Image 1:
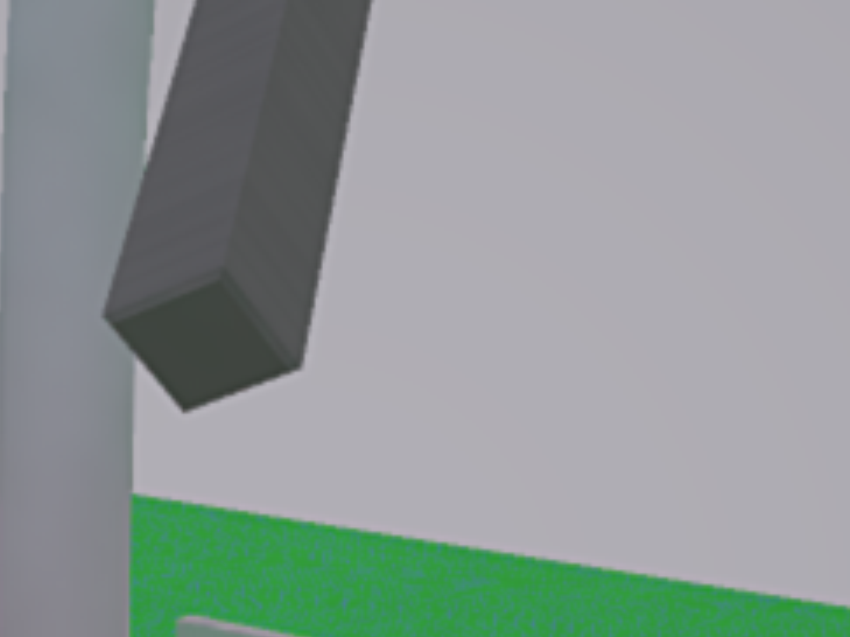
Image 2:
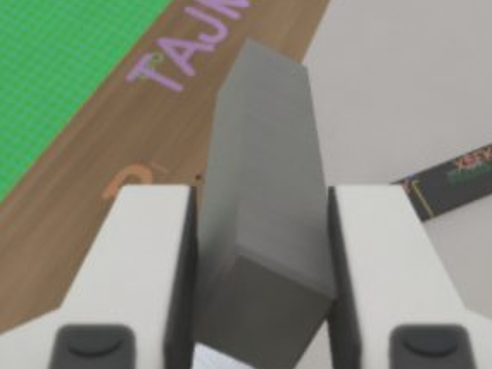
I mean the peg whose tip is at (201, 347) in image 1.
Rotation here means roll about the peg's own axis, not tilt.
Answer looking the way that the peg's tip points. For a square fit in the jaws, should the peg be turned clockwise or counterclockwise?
counterclockwise

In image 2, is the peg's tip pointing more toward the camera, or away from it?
away

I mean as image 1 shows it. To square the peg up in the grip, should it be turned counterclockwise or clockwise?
clockwise

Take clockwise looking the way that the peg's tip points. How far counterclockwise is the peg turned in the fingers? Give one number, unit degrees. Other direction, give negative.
-27.8
